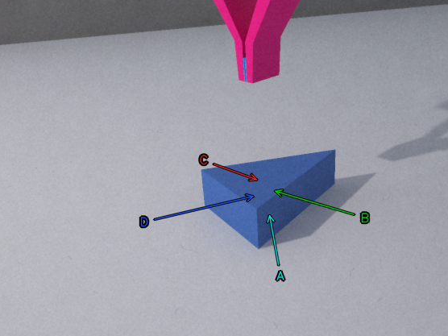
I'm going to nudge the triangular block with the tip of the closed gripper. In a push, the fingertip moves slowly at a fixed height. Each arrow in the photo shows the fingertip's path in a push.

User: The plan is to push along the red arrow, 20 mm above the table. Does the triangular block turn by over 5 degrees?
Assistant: Yes.
